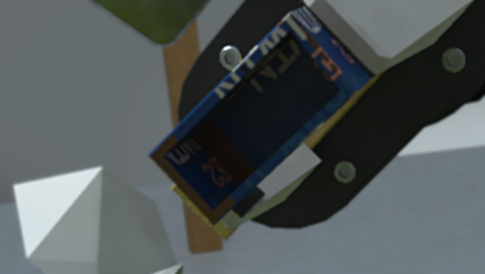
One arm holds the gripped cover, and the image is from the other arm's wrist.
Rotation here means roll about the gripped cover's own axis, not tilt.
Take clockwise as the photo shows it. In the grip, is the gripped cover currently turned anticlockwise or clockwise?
Clockwise

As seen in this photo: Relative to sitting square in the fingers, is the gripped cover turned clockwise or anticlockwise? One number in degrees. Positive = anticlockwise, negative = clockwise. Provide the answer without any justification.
-4
